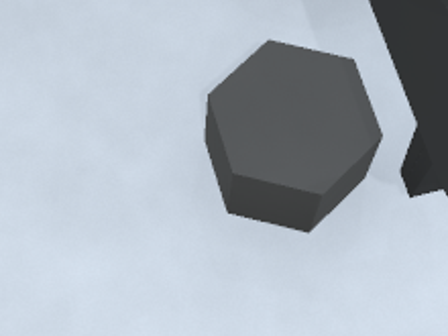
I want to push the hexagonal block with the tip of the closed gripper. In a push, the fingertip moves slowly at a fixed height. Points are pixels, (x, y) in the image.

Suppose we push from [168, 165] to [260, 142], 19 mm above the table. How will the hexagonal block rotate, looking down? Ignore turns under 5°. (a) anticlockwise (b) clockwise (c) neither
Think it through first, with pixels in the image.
In the image, it goes mostly right.
The center of mass is at [289, 137].
The push's line passes through the center of mass.
Pushing right, through the center of mass, slides it with almost no turn.
Answer: c
